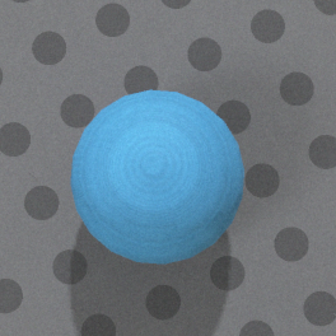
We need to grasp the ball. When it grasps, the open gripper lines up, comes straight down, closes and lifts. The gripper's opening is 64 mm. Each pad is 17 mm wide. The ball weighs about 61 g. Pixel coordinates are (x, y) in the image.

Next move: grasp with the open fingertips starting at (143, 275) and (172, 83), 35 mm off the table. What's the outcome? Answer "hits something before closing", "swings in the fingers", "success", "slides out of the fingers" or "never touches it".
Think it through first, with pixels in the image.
Way in: clear.
The fingers overlap it by 22 mm from their tips.
Width at the pads: 55 mm
Once gripped, the pads press on it about 10° from head-on.
Weight: about 61 g
Center of mass: (157, 177), 1 mm horizontally from the middle of where it's gripped
The pads can hold that.
Answer: success
